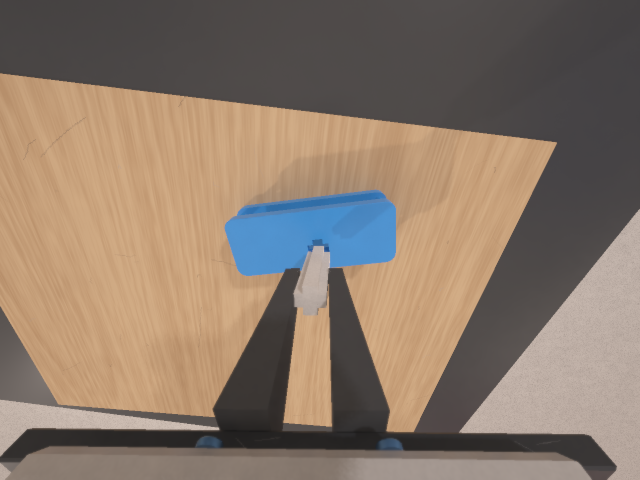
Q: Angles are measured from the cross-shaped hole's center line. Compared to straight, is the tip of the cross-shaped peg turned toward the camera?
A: No

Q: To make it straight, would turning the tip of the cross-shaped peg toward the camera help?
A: Yes

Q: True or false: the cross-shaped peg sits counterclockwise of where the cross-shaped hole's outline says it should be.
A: False.

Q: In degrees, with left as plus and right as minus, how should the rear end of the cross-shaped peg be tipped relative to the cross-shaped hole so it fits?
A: -3°
